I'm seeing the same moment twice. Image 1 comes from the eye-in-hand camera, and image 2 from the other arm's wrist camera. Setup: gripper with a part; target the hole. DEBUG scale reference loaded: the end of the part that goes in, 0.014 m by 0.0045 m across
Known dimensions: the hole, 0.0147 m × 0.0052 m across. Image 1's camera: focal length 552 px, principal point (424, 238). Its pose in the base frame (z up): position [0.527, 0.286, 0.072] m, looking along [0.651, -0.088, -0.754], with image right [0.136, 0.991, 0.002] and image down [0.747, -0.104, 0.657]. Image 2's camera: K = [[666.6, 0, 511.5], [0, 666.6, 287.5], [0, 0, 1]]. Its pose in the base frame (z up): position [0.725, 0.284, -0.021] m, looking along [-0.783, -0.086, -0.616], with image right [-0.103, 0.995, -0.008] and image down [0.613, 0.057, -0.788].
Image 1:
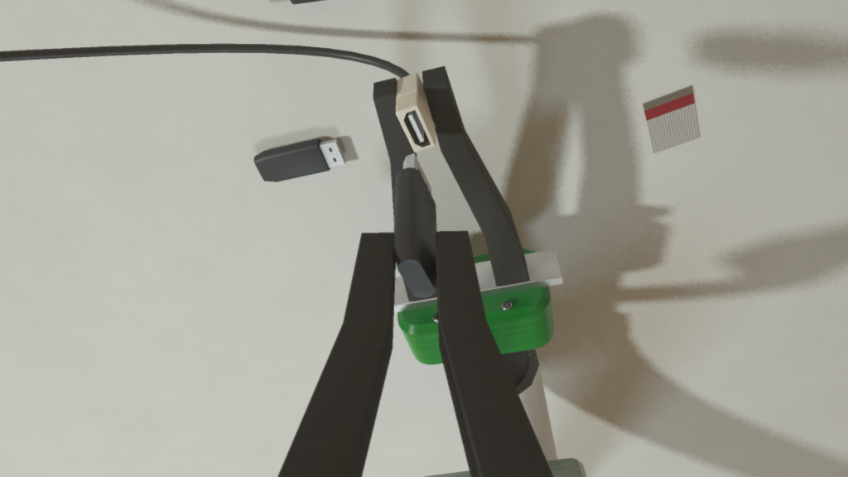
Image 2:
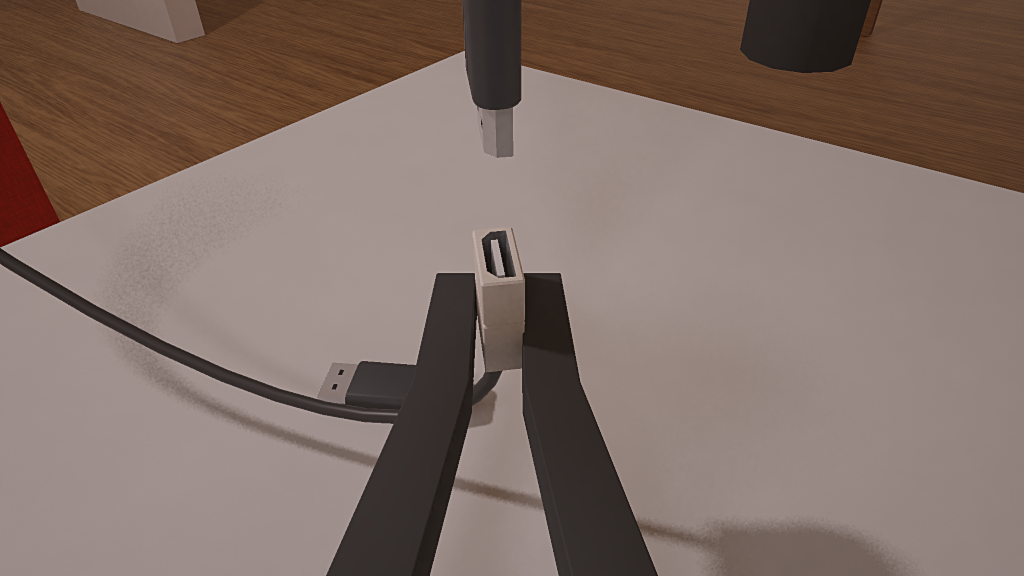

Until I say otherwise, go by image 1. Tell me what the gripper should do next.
It's lined up and straight, so guide it straight in.
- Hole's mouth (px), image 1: (416, 130)
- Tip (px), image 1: (416, 172)
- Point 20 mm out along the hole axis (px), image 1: (416, 164)
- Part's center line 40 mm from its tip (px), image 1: (416, 265)
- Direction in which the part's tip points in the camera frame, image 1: [-0.01, -0.69, 0.73]
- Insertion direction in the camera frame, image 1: [-0.01, -0.69, 0.73]
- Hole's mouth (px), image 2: (497, 253)
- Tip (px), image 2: (494, 137)
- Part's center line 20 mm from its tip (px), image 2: (490, 14)
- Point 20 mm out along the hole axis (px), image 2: (494, 160)
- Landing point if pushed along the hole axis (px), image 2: (497, 253)
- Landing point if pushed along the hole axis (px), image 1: (416, 130)
